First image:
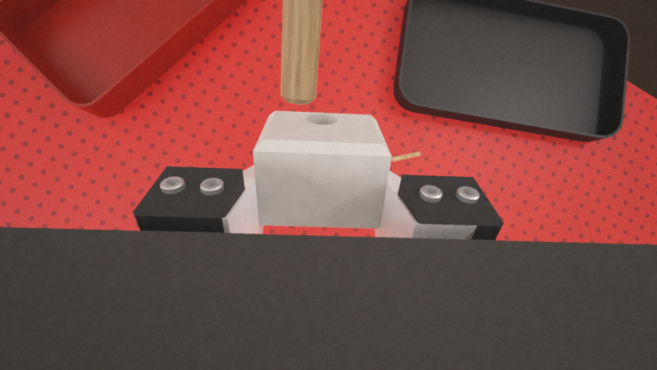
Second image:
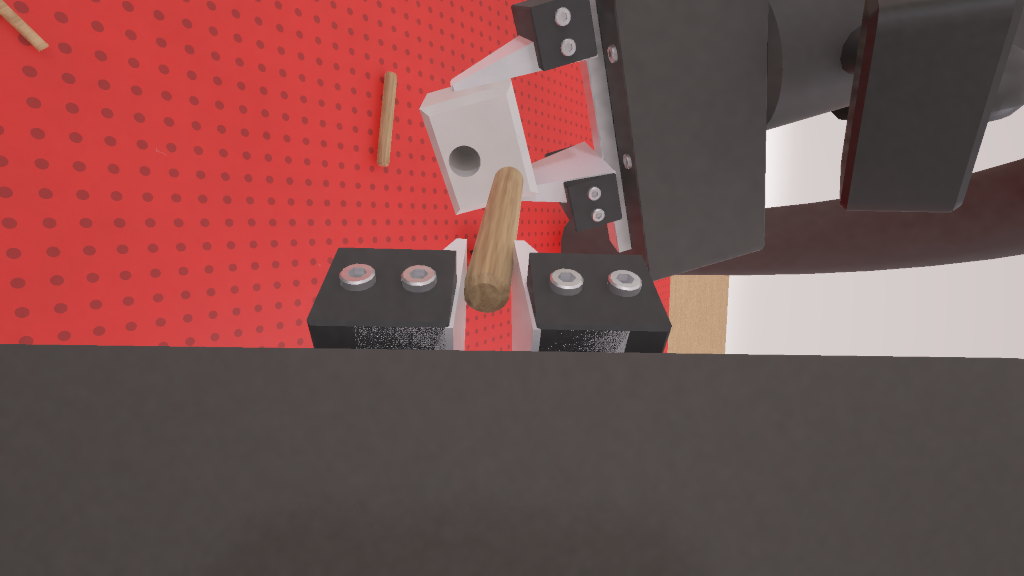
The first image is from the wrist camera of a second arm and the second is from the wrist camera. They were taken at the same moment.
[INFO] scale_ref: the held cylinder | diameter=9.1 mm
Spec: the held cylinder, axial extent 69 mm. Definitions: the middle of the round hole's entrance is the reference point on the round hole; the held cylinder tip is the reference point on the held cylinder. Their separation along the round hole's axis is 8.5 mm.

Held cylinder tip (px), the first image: (298, 102)
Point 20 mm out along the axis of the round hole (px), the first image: (324, 49)
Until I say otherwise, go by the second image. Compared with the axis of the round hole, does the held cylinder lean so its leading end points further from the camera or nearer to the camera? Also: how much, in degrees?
Further, 1 degree
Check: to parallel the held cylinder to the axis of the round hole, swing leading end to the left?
Yes
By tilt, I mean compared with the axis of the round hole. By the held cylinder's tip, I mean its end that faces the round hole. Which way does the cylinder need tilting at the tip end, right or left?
Left
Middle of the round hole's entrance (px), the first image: (321, 119)
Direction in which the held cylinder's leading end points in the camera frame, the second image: [0.06, -0.51, 0.86]
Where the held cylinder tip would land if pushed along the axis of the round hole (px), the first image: (298, 133)
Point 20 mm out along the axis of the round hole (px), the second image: (462, 183)
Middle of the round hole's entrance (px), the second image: (464, 161)
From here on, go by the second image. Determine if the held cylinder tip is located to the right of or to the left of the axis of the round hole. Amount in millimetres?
Right, 13.8 mm
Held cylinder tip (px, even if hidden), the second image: (509, 179)
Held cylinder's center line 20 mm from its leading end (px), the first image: (302, 15)
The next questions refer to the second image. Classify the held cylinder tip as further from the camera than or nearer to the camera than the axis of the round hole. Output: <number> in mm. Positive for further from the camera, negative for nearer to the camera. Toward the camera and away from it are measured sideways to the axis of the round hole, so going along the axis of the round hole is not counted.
2.7
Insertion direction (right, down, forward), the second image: [-0.05, -0.53, 0.85]
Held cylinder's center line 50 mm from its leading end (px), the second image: (494, 252)
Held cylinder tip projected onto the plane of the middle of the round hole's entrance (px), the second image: (508, 170)
